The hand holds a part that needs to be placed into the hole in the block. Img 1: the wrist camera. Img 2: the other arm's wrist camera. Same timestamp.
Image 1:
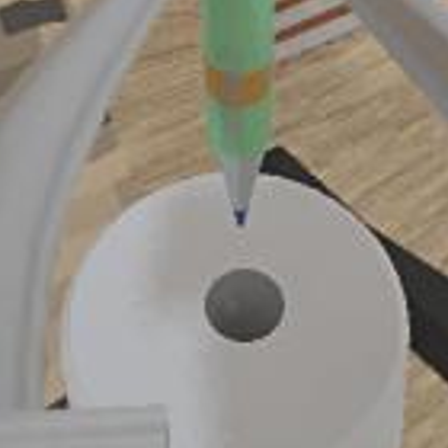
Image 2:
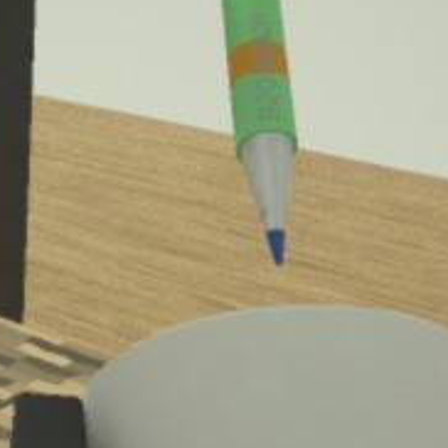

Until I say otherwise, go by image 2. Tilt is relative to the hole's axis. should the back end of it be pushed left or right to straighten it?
right
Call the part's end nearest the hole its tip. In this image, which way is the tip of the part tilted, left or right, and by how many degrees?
Right, 2.6 degrees
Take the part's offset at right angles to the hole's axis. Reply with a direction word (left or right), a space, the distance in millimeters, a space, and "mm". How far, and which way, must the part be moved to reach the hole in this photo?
right 1.7 mm
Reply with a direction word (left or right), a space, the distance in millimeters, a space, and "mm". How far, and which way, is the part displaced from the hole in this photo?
left 1.7 mm
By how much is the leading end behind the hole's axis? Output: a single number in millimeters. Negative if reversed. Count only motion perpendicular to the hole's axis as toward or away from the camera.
-0.6
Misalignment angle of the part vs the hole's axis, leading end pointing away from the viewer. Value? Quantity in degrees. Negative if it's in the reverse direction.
+2.0
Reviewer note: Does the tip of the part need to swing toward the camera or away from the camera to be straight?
The tip needs to swing 2.0° toward the camera.
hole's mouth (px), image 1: x=244, y=304
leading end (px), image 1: x=240, y=224
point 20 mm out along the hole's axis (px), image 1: x=242, y=230
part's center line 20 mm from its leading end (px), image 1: x=239, y=146
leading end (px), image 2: x=279, y=264
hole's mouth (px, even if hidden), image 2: x=298, y=400
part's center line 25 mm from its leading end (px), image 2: x=265, y=139
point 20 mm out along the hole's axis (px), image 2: x=291, y=286
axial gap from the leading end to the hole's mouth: 23.9 mm
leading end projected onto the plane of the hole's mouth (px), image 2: x=286, y=399
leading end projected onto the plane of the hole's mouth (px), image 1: x=243, y=313
